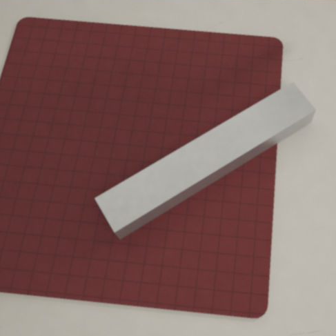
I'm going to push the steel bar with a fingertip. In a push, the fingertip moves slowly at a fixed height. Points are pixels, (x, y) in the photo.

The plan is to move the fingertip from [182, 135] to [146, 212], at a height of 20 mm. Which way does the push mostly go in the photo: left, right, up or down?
down

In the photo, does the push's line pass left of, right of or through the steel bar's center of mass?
Left of it

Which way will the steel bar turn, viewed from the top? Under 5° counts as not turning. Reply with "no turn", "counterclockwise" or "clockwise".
counterclockwise
